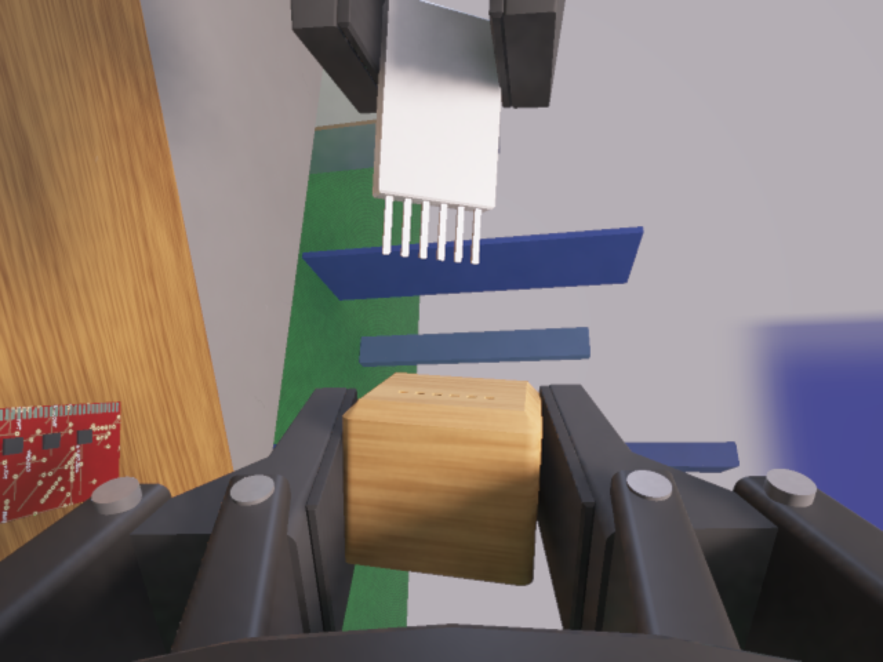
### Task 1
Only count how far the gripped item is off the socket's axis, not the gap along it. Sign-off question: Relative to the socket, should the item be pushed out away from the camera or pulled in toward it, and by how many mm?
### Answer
Out away from the camera, 3.1 mm
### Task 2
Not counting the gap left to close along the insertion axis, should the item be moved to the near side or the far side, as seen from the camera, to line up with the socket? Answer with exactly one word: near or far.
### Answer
far
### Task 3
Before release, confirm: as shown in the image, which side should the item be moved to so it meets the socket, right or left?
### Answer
Right
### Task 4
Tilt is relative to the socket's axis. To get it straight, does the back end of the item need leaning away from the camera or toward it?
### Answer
Toward the camera
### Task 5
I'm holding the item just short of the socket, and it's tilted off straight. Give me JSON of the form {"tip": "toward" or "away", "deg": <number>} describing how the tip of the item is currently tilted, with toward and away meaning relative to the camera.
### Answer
{"tip": "toward", "deg": 7}
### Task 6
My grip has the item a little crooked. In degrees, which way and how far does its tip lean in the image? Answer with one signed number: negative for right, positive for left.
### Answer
2°
